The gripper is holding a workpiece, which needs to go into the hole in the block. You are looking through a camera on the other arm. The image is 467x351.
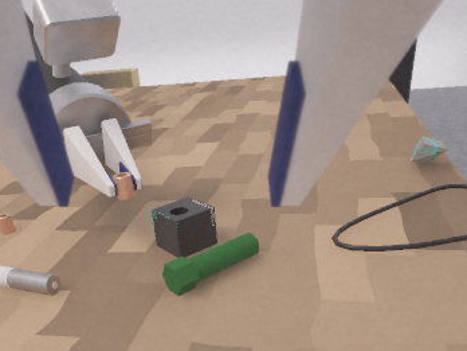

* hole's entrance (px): (179, 211)
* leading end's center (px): (126, 196)
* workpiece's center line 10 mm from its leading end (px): (123, 182)
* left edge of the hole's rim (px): (169, 212)
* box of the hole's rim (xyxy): [169, 207, 188, 214]
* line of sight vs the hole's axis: 69°
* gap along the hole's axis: 15.8 mm

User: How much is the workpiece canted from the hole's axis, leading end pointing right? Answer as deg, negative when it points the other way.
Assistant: 2

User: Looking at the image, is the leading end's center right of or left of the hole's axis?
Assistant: left

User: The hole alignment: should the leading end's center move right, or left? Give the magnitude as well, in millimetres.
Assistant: 36.0 mm right
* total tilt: 2°
